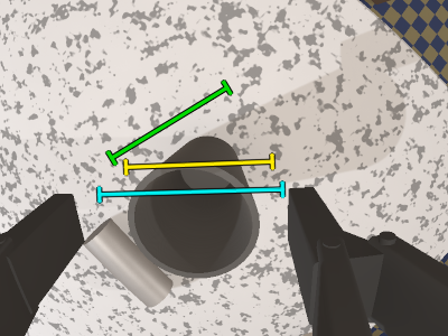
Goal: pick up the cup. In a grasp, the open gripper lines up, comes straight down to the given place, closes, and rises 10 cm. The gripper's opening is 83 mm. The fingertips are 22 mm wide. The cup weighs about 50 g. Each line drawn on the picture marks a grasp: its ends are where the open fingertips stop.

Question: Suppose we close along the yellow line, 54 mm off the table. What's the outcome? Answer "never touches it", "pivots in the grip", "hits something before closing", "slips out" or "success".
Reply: success
